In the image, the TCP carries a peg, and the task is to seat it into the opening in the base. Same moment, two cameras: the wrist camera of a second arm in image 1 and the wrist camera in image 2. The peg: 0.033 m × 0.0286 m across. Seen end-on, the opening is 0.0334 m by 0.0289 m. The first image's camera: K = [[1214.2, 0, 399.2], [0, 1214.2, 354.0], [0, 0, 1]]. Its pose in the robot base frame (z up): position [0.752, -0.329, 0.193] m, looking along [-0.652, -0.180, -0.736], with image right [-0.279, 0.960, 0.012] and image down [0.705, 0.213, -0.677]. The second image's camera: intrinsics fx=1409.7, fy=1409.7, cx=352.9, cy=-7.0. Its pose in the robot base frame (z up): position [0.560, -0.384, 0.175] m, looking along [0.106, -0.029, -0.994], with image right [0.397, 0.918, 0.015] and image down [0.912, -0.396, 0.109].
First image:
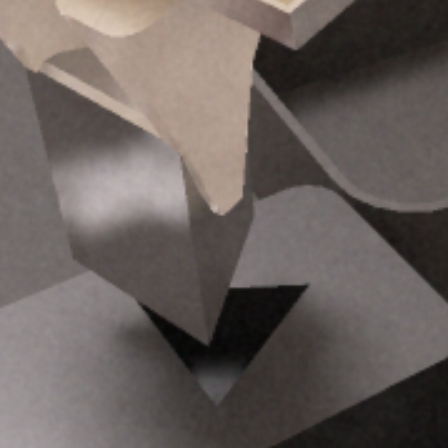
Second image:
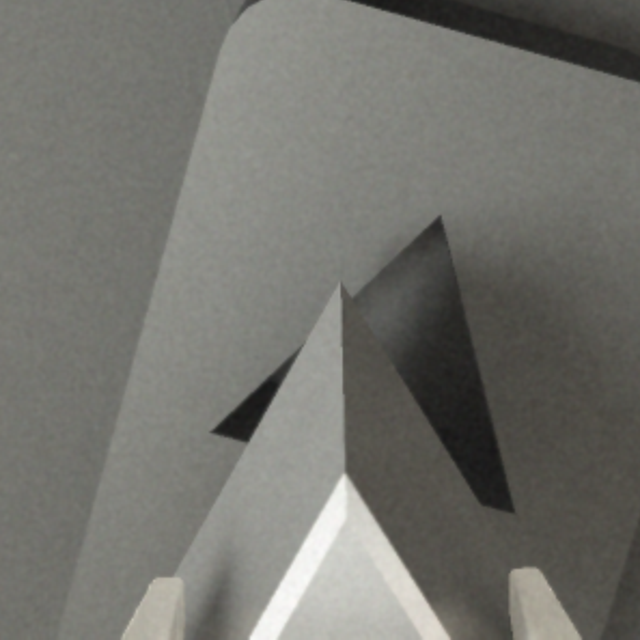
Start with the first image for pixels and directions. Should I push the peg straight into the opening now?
No. Roll the peg 17 deg clockwise, as seen from its tail end. Shift the peg 5.5 mm to the right and 1.7 mm nearer to the camera. Then guide it straight in.
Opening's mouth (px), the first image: (219, 325)
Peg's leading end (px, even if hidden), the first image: (179, 276)
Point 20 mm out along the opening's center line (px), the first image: (207, 243)
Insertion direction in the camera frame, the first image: [-0.01, 0.68, 0.74]
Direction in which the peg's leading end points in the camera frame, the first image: [-0.01, 0.68, 0.74]
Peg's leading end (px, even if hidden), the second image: (344, 470)
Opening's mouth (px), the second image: (388, 388)
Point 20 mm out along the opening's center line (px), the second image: (397, 474)
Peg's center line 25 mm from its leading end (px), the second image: (347, 612)
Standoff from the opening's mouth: 11.9 mm
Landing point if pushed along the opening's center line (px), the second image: (343, 419)
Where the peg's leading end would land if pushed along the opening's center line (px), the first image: (187, 323)
